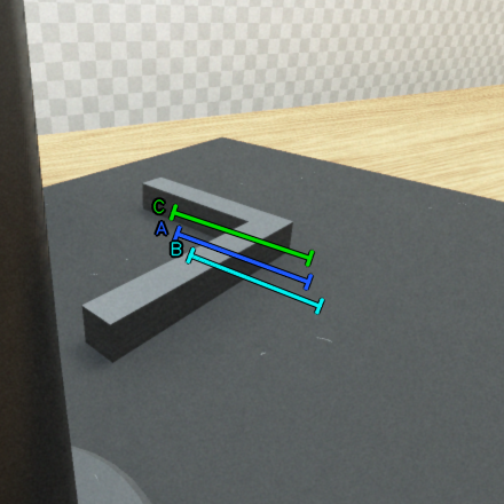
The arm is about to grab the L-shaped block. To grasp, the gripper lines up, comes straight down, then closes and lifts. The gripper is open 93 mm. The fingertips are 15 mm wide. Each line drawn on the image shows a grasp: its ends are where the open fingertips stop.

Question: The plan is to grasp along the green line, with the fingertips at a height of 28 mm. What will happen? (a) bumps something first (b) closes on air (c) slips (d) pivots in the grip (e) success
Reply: b
